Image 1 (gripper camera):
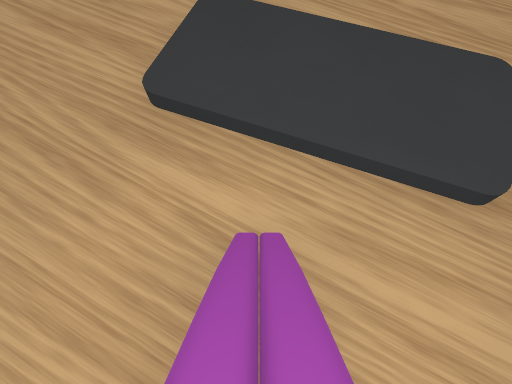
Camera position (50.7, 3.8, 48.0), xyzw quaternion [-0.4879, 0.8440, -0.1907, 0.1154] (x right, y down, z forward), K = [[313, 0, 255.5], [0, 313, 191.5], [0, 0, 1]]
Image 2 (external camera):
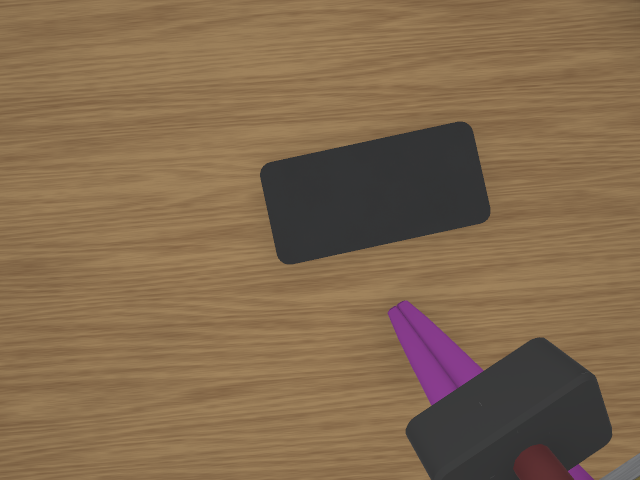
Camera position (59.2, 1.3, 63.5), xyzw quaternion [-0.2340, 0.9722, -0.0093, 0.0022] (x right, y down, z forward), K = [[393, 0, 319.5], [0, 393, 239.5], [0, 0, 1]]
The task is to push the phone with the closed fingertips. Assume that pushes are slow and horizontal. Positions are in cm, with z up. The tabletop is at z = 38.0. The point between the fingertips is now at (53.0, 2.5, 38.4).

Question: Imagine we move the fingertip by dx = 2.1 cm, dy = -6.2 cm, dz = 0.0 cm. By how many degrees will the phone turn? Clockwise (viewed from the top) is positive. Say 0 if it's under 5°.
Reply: -18

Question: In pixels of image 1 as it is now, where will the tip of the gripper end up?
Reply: (373, 122)
